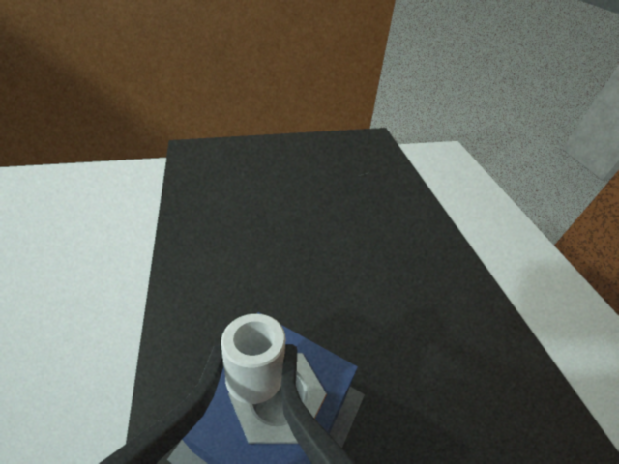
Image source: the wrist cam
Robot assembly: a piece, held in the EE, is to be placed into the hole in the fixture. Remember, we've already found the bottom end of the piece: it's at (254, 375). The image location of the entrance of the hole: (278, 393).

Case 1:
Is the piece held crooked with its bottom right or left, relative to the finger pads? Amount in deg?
left, 5 degrees
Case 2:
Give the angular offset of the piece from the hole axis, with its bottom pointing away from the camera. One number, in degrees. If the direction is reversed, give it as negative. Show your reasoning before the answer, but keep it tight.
If it were straight, the piece would be seen about 22° from end-on
It's seen about 31° from end-on
Its upper end leans 31 - 22 = 9° farther from the camera, so its bottom points closer to the camera
So: -9
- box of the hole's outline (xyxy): [251, 367, 304, 422]
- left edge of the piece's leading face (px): (225, 379)
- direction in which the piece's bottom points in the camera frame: [-0.08, 0.80, 0.59]
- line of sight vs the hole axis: 19 degrees
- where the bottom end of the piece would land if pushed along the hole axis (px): (257, 394)
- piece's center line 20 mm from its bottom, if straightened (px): (250, 350)
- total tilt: 10 degrees
